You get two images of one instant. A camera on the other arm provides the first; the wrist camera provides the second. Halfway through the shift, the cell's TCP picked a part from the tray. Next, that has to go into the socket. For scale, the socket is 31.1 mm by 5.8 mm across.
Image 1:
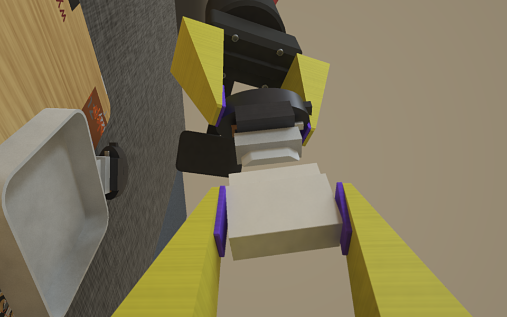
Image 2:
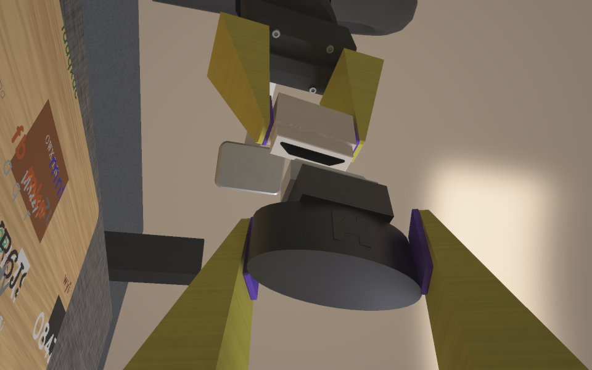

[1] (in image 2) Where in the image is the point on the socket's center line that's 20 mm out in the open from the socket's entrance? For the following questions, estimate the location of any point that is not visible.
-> [311, 185]
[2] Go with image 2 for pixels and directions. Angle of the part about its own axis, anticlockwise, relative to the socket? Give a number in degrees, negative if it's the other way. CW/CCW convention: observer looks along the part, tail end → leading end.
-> 1
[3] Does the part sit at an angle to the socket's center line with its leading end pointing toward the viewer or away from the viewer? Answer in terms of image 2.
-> Away
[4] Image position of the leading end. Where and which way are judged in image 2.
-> [328, 171]
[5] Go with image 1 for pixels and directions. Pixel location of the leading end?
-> [271, 160]
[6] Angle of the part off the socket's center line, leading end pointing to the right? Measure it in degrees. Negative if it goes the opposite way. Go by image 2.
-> -1
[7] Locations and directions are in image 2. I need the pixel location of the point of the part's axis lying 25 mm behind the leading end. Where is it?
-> [332, 216]
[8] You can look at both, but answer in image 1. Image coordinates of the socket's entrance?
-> [273, 177]
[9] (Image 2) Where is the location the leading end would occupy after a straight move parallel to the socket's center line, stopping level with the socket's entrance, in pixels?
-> [326, 134]
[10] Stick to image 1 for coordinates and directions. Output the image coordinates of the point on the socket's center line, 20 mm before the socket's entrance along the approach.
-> [266, 147]
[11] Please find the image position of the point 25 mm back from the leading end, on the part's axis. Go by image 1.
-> [264, 132]
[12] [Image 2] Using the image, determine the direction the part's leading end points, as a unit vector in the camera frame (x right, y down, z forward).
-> [0.01, -0.65, 0.76]
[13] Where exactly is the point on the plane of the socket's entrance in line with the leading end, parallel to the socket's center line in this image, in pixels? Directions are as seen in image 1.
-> [278, 197]
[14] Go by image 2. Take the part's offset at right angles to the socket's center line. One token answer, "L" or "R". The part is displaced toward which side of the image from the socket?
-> R
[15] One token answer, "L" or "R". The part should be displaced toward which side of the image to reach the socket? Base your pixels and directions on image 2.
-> L
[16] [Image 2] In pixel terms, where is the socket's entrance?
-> [311, 155]
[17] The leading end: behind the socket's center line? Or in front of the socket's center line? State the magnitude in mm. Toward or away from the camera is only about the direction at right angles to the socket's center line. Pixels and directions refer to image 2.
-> 11 mm in front
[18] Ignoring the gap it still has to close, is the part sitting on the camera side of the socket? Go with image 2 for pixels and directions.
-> Yes
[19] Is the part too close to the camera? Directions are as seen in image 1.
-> No.
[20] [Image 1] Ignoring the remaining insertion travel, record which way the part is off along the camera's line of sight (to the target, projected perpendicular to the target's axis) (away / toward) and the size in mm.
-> Away, 13 mm
